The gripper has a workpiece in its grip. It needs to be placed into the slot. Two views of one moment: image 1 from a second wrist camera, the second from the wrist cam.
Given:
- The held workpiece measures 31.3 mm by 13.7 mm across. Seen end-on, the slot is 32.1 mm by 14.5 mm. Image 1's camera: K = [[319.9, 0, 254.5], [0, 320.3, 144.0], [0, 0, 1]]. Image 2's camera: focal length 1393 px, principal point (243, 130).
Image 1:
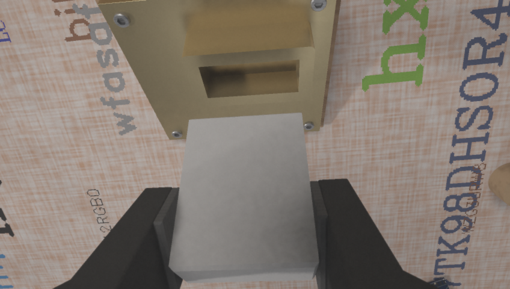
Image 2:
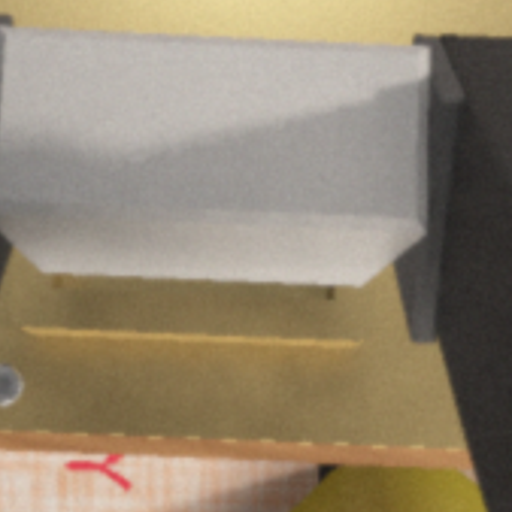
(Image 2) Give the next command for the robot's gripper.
Move the workpiece 0.9 mm to the left and 0.8 mm toward the top of the picture. Then guide it straight in.
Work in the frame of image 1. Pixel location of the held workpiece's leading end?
(247, 128)
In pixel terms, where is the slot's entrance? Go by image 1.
(250, 80)
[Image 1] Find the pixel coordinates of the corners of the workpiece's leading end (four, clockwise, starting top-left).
(193, 119), (298, 112), (297, 137), (202, 142)
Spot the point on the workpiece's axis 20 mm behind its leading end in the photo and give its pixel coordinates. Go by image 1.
(246, 190)
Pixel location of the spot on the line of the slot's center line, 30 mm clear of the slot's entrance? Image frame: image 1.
(250, 155)
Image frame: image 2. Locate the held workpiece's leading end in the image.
(205, 211)
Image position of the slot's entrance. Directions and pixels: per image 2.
(196, 230)
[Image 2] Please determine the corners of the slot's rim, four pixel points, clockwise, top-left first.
(60, 161), (338, 174), (335, 299), (51, 287)
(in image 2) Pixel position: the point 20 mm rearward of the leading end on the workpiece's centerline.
(206, 176)
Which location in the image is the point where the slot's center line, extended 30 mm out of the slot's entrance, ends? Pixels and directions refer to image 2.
(196, 189)
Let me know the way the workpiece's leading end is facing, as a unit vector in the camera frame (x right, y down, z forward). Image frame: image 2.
[-0.03, 0.20, 0.98]
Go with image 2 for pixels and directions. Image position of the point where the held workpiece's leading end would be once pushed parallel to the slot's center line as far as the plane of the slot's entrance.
(204, 237)
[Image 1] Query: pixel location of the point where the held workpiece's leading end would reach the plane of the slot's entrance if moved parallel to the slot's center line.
(247, 78)
